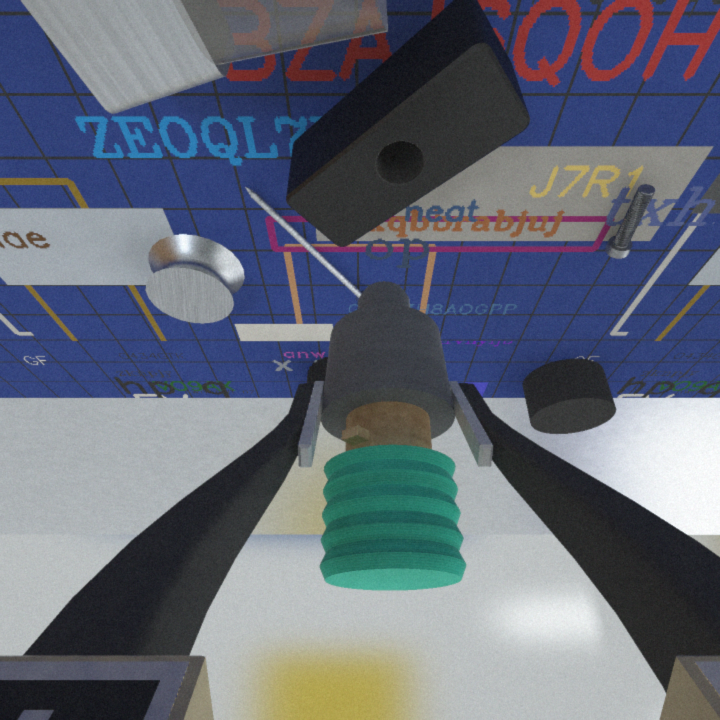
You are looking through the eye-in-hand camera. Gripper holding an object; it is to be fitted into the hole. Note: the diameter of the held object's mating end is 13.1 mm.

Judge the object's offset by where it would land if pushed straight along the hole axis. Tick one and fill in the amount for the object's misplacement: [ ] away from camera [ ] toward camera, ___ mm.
Away from camera, 7.9 mm
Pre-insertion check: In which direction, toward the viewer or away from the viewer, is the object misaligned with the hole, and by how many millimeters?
Away from the viewer, 7.9 mm
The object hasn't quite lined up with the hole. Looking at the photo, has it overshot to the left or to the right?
It has overshot to the left.
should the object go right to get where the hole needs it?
yes
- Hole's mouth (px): (400,164)
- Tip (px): (383,295)
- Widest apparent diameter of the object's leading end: 41 px
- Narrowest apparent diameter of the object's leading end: 27 px
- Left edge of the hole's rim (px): (376,166)
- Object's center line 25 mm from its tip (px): (386,378)
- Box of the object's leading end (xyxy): [363, 281, 403, 308]
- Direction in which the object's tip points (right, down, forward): [0.00, -0.84, 0.54]
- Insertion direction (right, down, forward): [0.00, -0.84, 0.54]
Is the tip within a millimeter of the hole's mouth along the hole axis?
No
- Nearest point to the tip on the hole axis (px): (407,272)
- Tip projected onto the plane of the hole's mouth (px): (379,188)
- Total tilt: 0 degrees
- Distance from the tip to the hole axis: 1.01 cm
